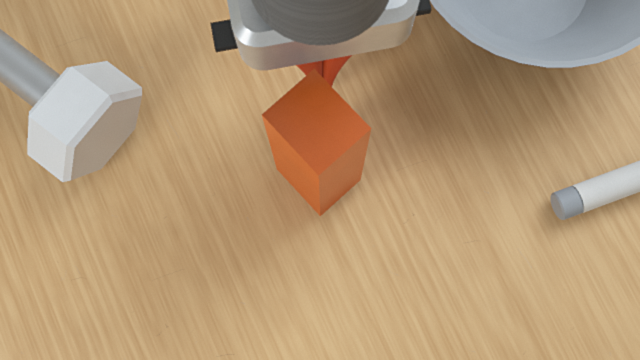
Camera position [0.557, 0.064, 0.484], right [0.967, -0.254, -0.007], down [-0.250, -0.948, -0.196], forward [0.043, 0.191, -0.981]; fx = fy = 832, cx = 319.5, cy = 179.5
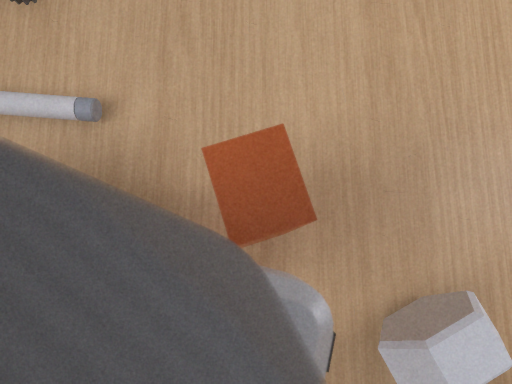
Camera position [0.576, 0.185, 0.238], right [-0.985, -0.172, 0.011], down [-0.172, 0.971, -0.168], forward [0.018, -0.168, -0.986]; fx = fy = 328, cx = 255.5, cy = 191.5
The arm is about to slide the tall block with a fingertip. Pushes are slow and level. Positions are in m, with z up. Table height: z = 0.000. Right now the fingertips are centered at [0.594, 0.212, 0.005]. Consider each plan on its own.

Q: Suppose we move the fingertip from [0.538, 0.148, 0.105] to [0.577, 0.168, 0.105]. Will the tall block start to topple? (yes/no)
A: yes

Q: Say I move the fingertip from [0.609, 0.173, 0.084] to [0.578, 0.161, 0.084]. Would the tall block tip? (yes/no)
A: yes
